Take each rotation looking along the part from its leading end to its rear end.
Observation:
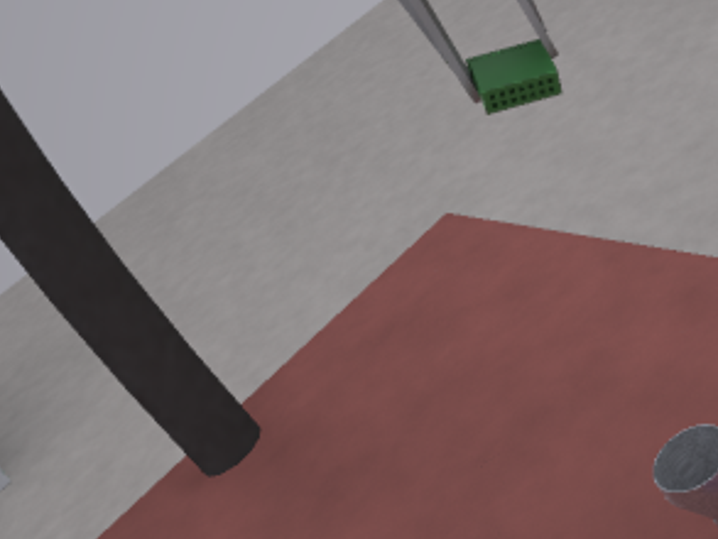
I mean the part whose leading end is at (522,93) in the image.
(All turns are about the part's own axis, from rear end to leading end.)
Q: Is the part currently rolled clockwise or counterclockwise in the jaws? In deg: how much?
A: 17° clockwise
